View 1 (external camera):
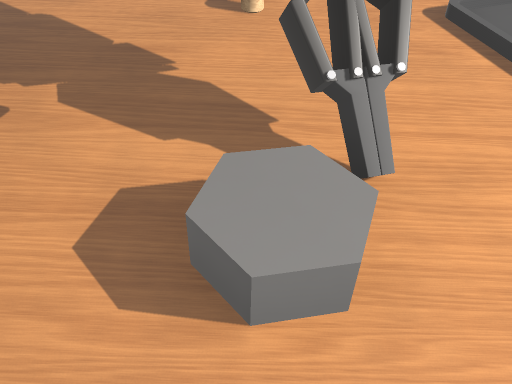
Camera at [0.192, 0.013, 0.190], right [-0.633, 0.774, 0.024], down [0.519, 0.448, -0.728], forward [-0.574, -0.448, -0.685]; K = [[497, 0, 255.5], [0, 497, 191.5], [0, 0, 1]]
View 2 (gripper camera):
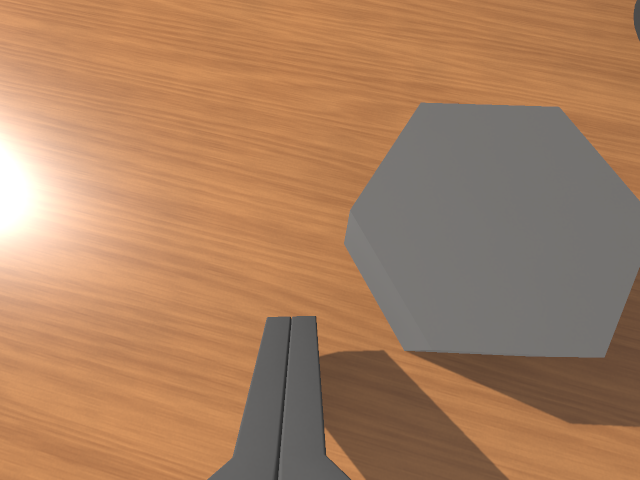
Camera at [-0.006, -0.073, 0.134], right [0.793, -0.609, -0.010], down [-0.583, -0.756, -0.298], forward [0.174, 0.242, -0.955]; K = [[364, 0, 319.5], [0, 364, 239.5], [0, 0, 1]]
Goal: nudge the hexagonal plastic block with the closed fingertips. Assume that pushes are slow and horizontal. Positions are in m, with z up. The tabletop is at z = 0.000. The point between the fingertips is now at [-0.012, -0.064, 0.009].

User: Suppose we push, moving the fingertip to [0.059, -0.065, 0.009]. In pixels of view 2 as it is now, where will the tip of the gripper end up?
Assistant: [451, 221]

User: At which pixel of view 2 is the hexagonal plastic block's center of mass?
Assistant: [478, 234]

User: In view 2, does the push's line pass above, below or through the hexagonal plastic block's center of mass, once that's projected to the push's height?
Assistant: Above it

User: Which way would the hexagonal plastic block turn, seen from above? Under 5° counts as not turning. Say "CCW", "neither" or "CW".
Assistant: CW

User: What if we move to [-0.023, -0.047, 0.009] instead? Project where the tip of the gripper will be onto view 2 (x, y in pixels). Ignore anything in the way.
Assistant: [237, 320]

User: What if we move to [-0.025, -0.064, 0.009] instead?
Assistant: [260, 367]
